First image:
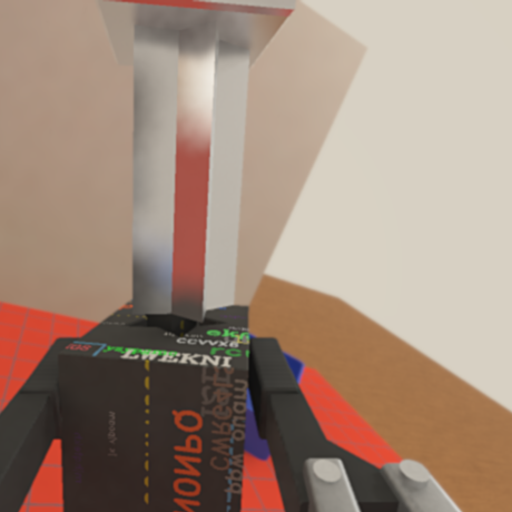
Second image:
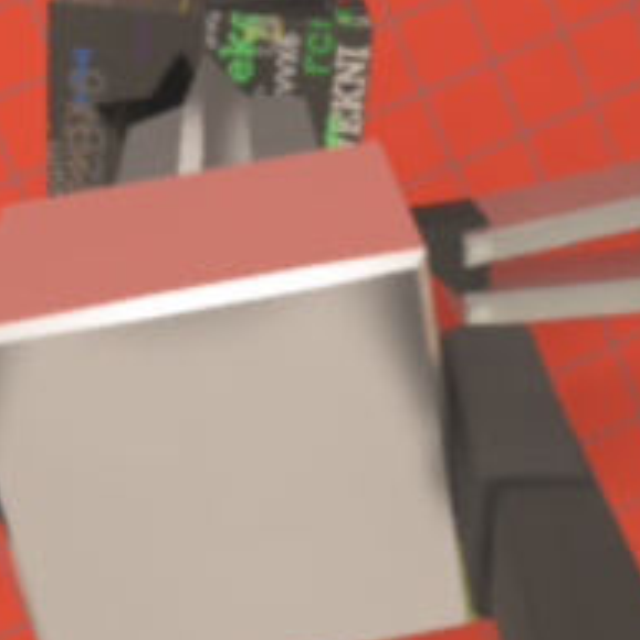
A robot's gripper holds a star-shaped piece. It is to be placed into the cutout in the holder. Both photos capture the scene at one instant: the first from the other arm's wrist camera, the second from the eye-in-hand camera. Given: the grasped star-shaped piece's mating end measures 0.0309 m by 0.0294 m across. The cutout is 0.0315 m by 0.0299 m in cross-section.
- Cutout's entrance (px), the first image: (174, 319)
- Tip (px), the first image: (179, 304)
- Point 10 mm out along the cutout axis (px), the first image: (174, 288)
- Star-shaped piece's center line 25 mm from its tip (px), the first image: (182, 218)
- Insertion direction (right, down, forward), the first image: [-0.02, 0.99, 0.15]
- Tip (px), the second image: (222, 138)
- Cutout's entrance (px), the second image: (178, 137)
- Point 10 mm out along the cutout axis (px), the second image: (173, 157)
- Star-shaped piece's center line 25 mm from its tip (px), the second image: (223, 191)
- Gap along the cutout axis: 7 mm
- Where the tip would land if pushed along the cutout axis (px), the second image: (224, 125)
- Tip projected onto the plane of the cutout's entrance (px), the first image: (179, 327)
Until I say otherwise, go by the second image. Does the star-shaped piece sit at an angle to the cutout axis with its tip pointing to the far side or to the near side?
Far side
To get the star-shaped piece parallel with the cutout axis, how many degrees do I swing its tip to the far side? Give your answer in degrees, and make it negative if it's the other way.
-2
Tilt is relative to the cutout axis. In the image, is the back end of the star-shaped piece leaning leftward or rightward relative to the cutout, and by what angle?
Rightward, 2°
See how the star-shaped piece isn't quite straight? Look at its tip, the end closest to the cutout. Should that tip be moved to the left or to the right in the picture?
Right
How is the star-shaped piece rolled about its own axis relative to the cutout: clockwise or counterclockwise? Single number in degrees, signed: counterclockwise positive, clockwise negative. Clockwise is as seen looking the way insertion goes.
+14
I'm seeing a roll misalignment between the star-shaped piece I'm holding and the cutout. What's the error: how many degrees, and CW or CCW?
14° CCW
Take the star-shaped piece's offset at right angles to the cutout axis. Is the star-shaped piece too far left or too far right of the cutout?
right
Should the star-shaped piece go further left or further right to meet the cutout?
left
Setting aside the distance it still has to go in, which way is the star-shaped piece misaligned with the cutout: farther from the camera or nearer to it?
Nearer
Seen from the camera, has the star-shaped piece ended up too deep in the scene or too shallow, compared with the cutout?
Too shallow
